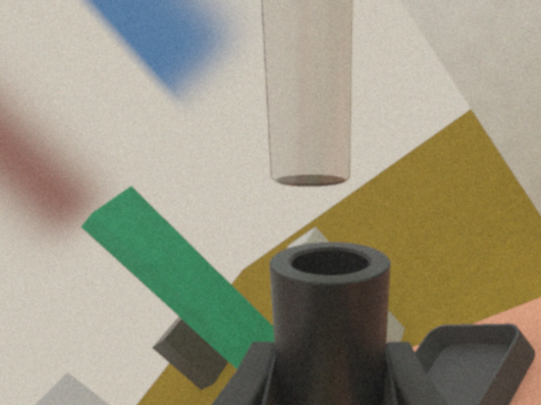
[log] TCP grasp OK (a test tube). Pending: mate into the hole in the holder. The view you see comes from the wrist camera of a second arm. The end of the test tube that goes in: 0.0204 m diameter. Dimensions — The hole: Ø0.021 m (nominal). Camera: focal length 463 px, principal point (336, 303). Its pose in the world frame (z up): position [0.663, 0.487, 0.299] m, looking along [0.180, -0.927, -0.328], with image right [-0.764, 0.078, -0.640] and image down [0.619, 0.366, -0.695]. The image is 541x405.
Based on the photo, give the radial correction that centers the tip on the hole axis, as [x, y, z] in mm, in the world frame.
[-3.5, 2.2, -3.1]
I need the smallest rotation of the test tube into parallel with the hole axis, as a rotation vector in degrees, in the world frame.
[0, 0, 0]
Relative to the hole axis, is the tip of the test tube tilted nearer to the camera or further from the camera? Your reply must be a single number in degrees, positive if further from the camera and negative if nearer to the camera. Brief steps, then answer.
If it were straight, the test tube would be seen about 80° from end-on
It's seen about 80° from end-on
Its tail end leans 80 - 80 = 0°
Answer: 0
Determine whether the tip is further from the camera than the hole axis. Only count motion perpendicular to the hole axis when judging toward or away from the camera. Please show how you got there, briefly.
Tip at (310, 180), hole at (330, 259)
Gap along the axis ≈ 20.9 mm
Pushed straight in, it lands at (312, 257)
Its miss has a component of 2.4 px further from the camera
Scale that way ≈ 1.24 px/mm
Offset = 2.4 / 1.24 = 1.9 mm
Answer: Yes
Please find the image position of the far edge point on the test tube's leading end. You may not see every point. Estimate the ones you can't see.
(311, 174)
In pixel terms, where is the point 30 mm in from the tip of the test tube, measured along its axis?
(308, 46)
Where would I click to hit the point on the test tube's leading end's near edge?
(310, 186)
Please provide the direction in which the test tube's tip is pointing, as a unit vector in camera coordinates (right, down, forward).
[0.00, 0.91, 0.41]
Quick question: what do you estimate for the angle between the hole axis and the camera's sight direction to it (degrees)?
70°
